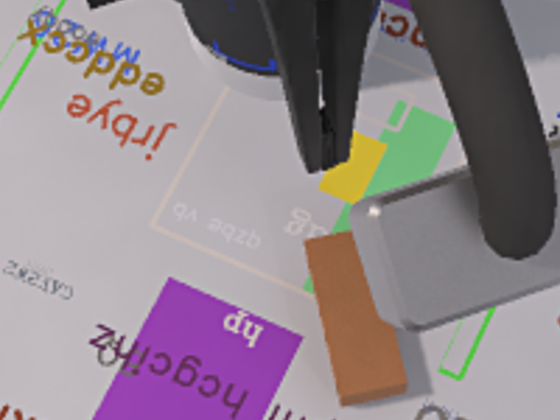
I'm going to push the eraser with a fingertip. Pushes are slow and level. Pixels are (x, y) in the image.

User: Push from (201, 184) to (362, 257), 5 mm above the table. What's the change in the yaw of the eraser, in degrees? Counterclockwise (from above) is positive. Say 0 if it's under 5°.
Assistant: -19
